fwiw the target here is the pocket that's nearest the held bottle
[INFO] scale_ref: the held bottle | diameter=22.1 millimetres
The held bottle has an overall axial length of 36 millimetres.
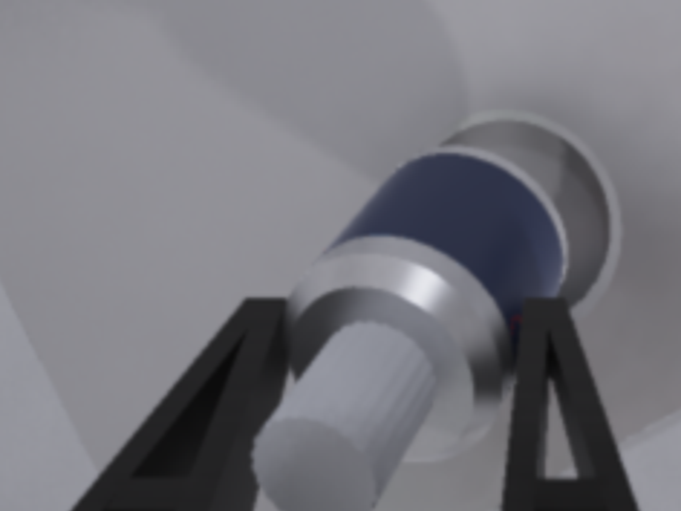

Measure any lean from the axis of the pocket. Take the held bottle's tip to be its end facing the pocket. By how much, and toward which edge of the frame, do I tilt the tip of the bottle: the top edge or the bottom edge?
15.6° toward the bottom edge

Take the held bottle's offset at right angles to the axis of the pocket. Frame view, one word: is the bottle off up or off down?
up

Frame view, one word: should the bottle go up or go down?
down

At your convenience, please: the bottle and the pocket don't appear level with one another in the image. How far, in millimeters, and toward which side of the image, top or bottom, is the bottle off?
Toward the top, 4 mm

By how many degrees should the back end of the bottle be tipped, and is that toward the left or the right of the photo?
7.2°, toward the right.

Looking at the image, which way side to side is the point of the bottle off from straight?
Right
